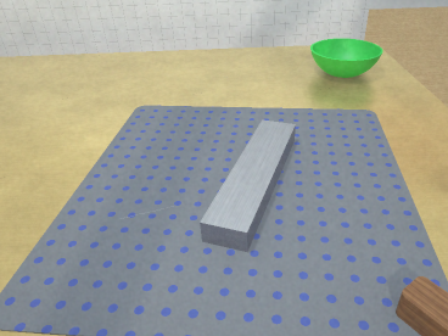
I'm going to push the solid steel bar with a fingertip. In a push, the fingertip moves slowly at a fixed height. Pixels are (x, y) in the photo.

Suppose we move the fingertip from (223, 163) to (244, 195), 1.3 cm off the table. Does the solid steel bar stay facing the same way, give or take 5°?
No.
